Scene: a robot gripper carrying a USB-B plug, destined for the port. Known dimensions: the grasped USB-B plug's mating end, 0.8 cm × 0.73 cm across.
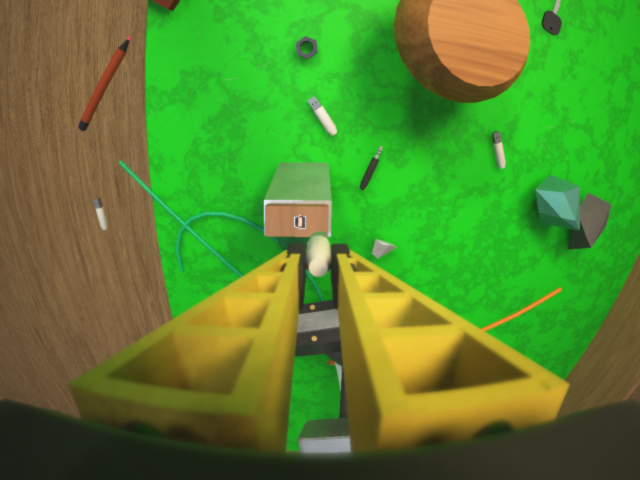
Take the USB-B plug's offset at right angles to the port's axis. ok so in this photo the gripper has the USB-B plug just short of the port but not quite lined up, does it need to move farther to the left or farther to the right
farther to the left
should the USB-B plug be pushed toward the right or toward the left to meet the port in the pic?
toward the left
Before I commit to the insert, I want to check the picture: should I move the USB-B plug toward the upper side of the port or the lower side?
Move it toward the lower side in the picture.
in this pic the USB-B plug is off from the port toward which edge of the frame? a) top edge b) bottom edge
a
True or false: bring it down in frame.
True
